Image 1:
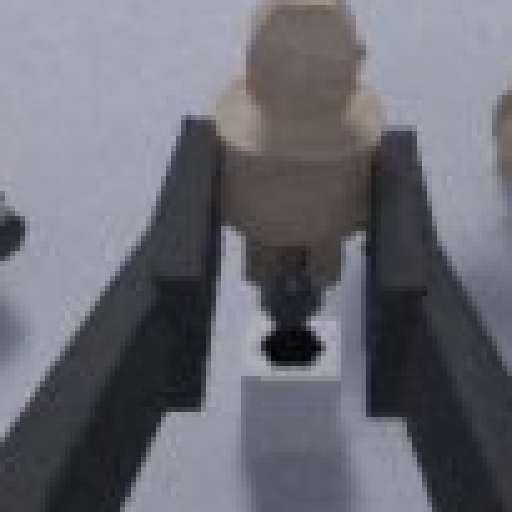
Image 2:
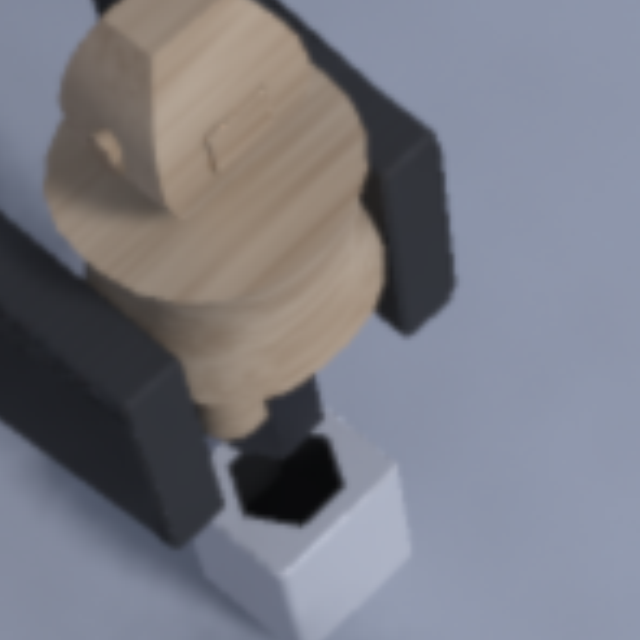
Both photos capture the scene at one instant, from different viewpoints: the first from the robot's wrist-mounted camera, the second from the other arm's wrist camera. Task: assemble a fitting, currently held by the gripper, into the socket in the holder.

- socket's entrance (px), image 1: [292, 347]
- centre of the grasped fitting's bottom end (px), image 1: [290, 311]
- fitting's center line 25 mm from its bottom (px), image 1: [296, 196]
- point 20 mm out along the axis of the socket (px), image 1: [296, 261]
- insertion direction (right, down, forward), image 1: [-0.09, 0.81, 0.58]
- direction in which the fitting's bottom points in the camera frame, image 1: [-0.09, 0.81, 0.58]
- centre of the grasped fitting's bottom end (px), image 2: [270, 417]
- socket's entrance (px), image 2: [286, 476]
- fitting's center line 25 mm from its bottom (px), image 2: [233, 274]
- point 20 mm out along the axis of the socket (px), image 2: [259, 372]
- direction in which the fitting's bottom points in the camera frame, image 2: [0.01, 0.35, 0.94]
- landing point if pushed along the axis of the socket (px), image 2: [283, 466]
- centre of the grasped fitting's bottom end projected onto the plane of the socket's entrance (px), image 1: [288, 351]
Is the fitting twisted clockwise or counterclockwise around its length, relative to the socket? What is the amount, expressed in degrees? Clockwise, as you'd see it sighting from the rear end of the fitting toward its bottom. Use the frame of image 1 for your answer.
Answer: 0.0°
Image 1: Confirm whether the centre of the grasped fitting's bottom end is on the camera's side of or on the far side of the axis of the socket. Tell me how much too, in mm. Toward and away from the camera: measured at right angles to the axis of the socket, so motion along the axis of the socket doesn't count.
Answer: 1.1 mm to the camera's side
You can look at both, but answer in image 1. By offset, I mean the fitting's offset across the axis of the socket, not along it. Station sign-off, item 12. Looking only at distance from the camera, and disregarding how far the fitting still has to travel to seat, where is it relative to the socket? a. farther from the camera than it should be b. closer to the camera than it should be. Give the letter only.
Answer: b
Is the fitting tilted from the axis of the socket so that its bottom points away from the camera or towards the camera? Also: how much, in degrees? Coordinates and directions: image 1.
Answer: 0.0°
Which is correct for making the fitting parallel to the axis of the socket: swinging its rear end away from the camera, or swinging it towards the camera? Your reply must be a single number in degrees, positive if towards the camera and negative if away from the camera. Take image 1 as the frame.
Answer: 0.0
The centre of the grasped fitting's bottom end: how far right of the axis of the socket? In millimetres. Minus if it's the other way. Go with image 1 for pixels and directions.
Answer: -0.6
